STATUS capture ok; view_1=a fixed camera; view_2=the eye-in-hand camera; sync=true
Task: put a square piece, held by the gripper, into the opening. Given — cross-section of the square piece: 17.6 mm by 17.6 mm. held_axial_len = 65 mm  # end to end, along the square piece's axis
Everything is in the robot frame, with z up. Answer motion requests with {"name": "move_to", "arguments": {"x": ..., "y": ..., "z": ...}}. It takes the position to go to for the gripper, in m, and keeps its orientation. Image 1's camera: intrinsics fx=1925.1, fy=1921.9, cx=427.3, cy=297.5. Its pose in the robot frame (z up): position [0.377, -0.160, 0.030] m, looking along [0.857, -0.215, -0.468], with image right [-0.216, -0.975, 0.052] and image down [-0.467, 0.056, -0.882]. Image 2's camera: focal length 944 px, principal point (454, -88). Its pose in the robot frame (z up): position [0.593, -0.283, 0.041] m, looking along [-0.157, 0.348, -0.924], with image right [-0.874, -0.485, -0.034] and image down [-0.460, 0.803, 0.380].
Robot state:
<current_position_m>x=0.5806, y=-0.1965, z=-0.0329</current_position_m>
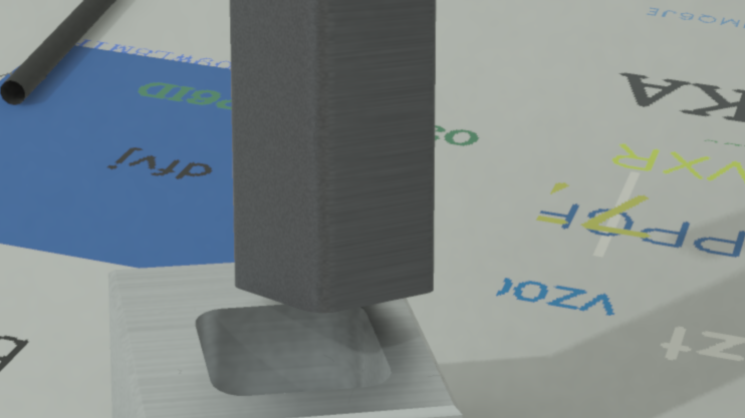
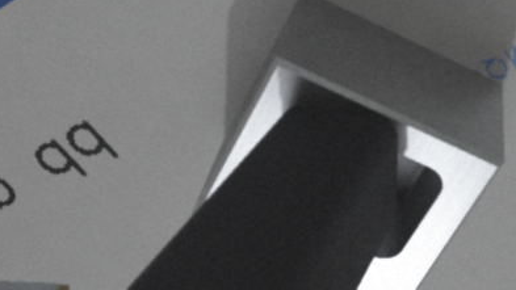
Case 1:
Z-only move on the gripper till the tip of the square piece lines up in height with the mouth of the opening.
{"name": "move_to", "arguments": {"x": 0.5806, "y": -0.1965, "z": -0.0365}}
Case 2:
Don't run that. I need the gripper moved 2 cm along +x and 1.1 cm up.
{"name": "move_to", "arguments": {"x": 0.6006, "y": -0.1965, "z": -0.0219}}
